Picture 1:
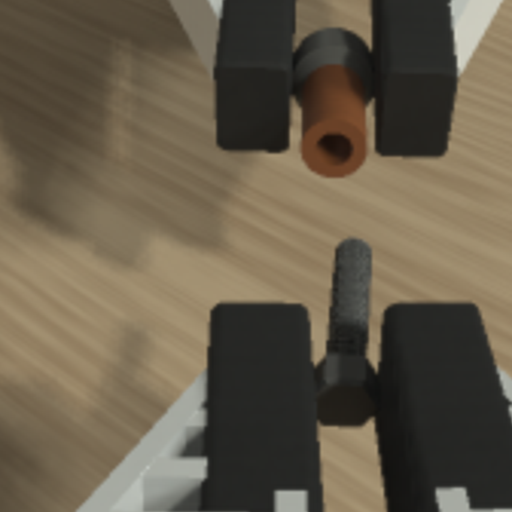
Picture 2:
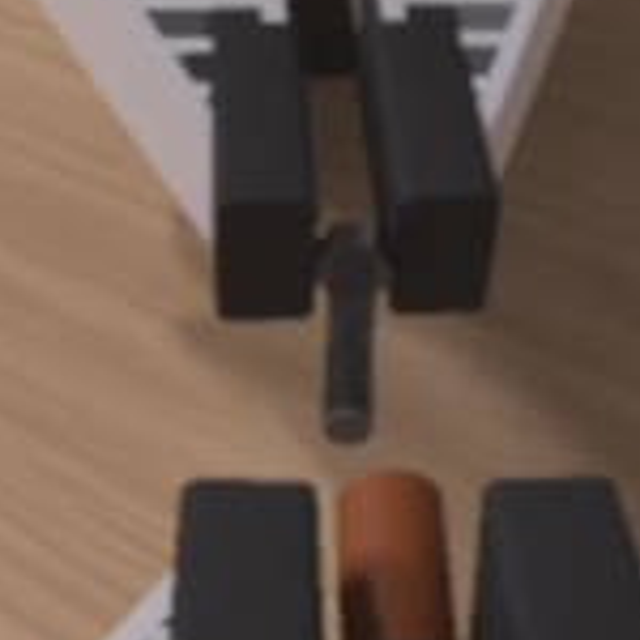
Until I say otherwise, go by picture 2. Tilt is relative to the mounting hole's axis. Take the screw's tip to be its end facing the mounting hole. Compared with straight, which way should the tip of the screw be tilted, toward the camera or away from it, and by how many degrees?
Away from the camera, 4°
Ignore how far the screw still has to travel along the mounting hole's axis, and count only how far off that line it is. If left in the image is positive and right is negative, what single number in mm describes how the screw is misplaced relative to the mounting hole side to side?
+3 mm
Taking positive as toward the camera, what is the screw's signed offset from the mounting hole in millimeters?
-5 mm
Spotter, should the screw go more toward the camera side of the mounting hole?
Yes
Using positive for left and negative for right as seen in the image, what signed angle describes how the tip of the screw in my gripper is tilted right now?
3°
